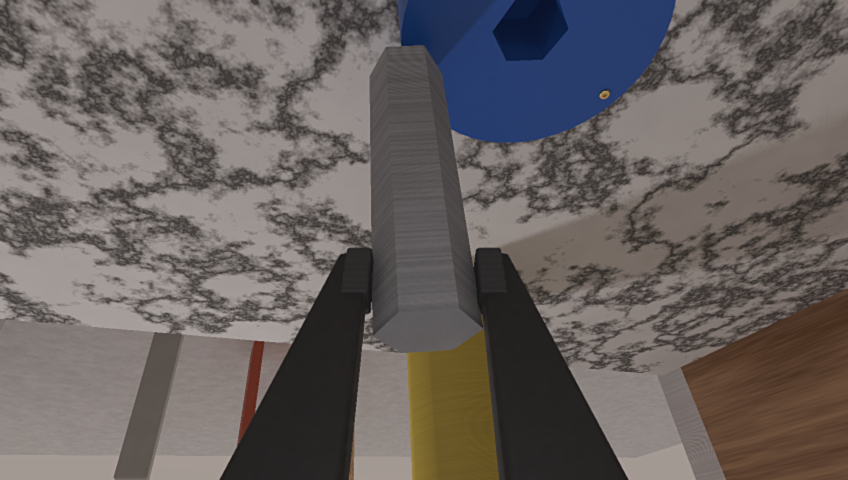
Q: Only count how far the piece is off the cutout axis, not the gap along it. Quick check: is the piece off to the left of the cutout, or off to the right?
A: It's off to the left.
